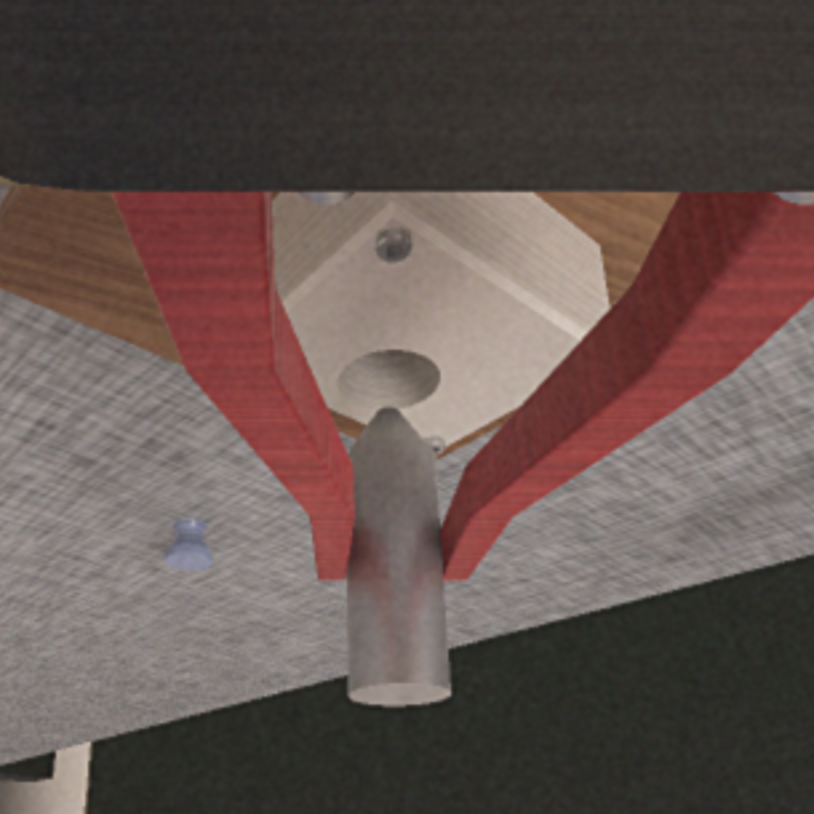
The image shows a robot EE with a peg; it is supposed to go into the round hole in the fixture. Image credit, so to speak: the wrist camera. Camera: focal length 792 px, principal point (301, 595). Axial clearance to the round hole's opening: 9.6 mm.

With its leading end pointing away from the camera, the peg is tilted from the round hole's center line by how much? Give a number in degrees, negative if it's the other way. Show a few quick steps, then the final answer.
If it were straight, the peg would be seen about 58° from end-on
It's seen about 58° from end-on
Its tail end leans 58 - 58 = 0°
Answer: 0
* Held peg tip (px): (387, 413)
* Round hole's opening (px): (388, 381)
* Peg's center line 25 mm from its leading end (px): (391, 517)
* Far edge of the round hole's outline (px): (390, 410)
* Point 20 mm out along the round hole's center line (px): (392, 460)
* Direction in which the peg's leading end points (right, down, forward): [0.00, -0.94, 0.34]
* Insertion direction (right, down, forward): [0.00, -0.94, 0.34]
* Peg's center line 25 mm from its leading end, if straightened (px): (391, 517)
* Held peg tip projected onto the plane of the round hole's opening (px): (385, 376)
